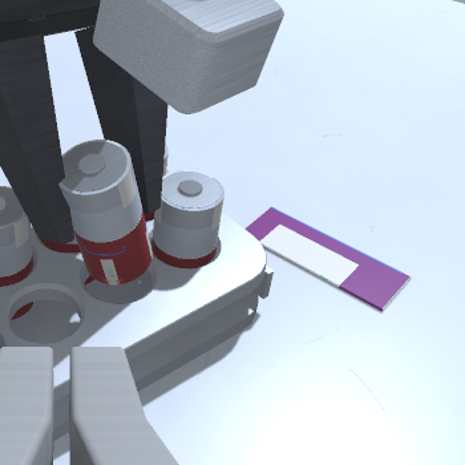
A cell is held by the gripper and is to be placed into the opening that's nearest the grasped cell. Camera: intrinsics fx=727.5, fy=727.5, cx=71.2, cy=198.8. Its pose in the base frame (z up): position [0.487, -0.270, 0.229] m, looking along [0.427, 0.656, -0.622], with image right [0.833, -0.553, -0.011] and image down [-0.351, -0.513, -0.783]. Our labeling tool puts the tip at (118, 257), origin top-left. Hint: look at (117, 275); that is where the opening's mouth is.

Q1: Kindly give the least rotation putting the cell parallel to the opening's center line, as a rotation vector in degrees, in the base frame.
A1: [0, 15, 0]
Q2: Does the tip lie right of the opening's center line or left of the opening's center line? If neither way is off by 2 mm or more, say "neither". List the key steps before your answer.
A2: Tip at (118, 257), opening at (117, 275)
Gap along the axis ≈ 9.3 mm
Pushed straight in, it lands at (118, 275)
Its miss has a component of 0.0 px right
Scale that way ≈ 2.57 px/mm
Offset = 0.0 / 2.57 = 0.0 mm
Answer: neither
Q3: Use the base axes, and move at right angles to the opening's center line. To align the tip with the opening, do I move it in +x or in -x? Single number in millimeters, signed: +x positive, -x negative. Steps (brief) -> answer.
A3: Move right ≈ 0.0 mm, along [0.79, -0.62, 0.00]
Move away from the camera ≈ -0.3 mm, along [0.62, 0.79, 0.00]
x: 0.0 × 0.79 + -0.3 × 0.62 = -0.2 mm
Answer: -0.2
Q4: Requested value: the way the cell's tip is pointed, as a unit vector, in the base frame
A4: [0.25, 0.00, -0.97]
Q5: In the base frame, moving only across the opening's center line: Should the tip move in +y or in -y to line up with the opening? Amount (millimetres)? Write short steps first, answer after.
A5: Move right ≈ 0.0 mm, along [0.79, -0.62, 0.00]
Move away from the camera ≈ -0.3 mm, along [0.62, 0.79, 0.00]
y: 0.0 × -0.62 + -0.3 × 0.79 = -0.2 mm
Answer: -y, 0.2 mm
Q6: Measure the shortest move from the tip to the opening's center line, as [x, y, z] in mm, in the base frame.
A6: [-0.2, -0.2, 0.0]
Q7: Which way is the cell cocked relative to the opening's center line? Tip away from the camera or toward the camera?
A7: away
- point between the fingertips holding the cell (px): (101, 225)
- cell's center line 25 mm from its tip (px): (106, 214)
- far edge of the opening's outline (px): (118, 252)
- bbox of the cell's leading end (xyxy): [85, 231, 152, 285]
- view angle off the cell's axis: 39°
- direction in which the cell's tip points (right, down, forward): [0.22, 0.67, 0.71]
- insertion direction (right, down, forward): [0.01, 0.78, 0.62]
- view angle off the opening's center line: 46°
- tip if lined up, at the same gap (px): (118, 258)
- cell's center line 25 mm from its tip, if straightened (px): (120, 206)
